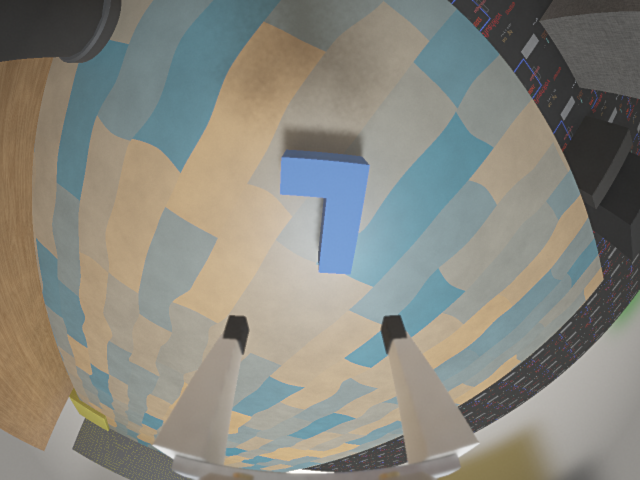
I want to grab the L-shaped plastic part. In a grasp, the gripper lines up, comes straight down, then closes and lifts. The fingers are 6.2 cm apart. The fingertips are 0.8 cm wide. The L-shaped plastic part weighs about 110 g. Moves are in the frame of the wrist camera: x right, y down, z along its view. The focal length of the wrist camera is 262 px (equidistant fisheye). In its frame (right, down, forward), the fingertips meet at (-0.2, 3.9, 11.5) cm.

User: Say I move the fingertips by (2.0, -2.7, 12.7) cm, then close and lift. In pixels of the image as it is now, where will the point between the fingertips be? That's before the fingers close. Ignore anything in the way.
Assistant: (338, 252)

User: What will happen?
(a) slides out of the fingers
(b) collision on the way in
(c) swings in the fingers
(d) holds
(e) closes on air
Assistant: d

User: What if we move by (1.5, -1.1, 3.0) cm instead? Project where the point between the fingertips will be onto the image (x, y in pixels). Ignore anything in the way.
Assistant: (343, 288)

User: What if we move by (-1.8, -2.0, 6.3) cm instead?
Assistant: (290, 267)

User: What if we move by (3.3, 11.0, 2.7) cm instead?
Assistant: (363, 450)

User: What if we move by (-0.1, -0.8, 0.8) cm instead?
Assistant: (313, 304)
